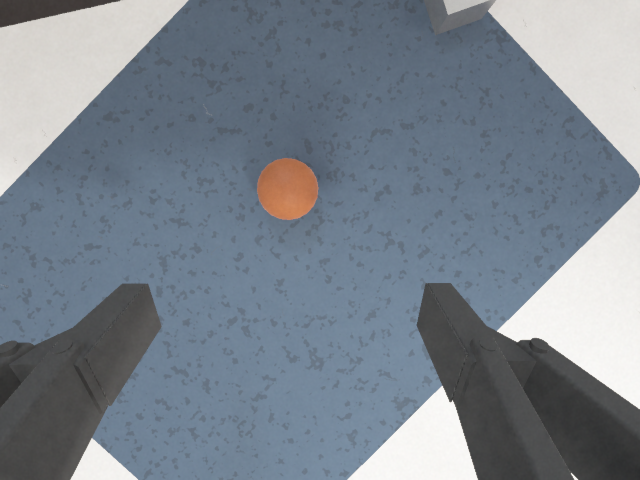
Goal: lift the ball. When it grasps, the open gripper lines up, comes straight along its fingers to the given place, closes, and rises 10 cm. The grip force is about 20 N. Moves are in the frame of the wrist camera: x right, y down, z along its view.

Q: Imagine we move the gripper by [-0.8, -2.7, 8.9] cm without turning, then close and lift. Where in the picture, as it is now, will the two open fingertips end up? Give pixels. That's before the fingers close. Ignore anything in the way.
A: [214, 239] and [366, 239]

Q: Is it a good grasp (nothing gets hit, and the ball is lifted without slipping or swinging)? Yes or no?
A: No

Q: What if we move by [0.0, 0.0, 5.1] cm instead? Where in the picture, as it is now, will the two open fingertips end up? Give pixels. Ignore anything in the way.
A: [205, 285] and [390, 285]

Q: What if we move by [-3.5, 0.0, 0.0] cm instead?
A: [68, 305] and [335, 305]

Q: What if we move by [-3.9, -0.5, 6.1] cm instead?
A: [147, 274] and [323, 274]

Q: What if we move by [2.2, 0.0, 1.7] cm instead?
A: [224, 297] and [455, 297]

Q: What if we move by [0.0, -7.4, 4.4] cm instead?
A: [200, 152] and [393, 154]

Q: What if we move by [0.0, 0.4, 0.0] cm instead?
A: [155, 315] and [420, 314]

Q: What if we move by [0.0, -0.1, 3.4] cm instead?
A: [192, 288] and [398, 287]

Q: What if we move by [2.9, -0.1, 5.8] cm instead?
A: [258, 283] and [436, 282]
